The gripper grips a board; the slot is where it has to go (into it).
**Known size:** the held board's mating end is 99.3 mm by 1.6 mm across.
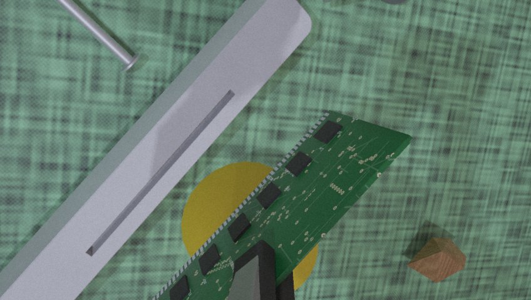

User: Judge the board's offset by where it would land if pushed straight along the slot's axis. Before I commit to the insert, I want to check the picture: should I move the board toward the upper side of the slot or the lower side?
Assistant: Move it toward the lower side in the picture.

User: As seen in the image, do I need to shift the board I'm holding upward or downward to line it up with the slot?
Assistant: downward

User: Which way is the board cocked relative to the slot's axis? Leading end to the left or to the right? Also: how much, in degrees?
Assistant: Right, 9°

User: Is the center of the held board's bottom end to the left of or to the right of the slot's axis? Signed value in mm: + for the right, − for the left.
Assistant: 11.8

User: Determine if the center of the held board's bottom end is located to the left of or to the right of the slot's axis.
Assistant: Right

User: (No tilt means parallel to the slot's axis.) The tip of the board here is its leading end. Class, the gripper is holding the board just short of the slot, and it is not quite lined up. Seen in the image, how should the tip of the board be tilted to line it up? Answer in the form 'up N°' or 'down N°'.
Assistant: up 4°
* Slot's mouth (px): (162, 171)
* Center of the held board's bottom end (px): (234, 213)
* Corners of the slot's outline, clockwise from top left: (229, 90), (234, 95), (93, 255), (86, 251)
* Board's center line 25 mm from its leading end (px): (248, 238)
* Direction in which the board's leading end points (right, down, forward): [-0.23, -0.18, 0.96]
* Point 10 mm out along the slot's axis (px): (166, 177)
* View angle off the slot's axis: 19°
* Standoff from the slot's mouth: 71.2 mm
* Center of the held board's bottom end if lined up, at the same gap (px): (202, 227)
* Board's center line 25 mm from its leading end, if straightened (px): (260, 241)
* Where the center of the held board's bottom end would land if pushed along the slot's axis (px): (186, 162)
